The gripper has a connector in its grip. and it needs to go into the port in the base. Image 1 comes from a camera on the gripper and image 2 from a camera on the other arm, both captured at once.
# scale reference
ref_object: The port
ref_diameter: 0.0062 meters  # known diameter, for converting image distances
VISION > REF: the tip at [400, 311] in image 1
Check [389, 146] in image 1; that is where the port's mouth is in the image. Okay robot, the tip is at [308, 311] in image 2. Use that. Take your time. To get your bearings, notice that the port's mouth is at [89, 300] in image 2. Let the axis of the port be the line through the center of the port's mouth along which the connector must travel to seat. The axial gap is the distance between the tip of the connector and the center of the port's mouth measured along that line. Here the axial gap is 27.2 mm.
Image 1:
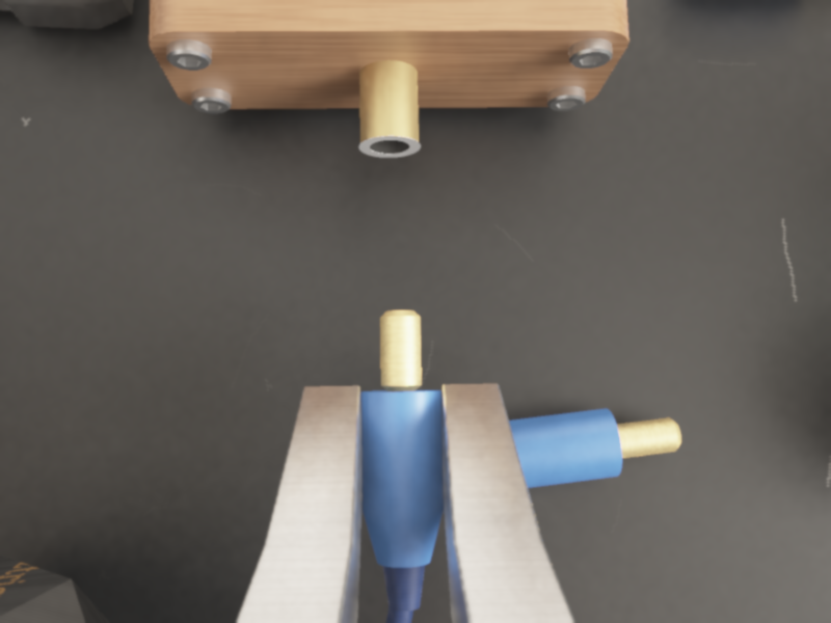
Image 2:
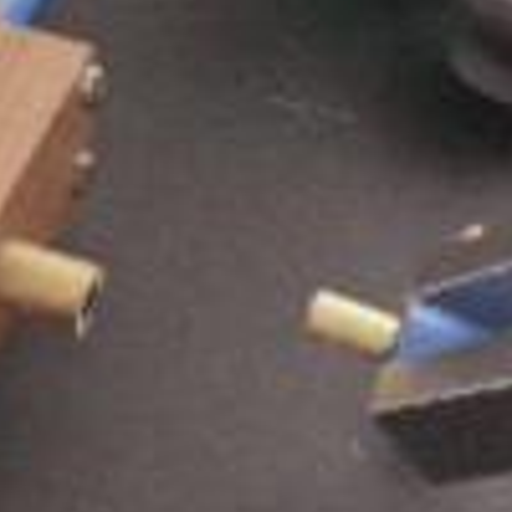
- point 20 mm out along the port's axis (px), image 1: [392, 274]
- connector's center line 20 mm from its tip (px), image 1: [402, 457]
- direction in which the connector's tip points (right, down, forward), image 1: [-0.02, -1.00, 0.07]
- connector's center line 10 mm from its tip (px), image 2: [387, 341]
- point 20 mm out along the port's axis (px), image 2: [239, 347]
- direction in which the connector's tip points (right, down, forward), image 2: [-0.92, -0.35, 0.17]
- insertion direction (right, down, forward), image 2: [-0.93, -0.29, 0.23]
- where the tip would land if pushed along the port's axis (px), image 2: [96, 246]
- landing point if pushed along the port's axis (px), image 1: [395, 124]

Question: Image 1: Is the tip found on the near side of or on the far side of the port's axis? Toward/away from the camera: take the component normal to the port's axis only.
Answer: near side

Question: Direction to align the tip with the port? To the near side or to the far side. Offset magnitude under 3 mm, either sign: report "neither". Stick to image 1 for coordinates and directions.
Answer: far side

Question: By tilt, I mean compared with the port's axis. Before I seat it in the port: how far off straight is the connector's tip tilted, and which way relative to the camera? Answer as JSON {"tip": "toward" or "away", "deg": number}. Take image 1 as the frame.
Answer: {"tip": "toward", "deg": 4.9}

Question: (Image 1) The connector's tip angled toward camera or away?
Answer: toward

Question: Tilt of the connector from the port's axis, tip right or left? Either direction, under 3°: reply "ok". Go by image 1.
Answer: ok
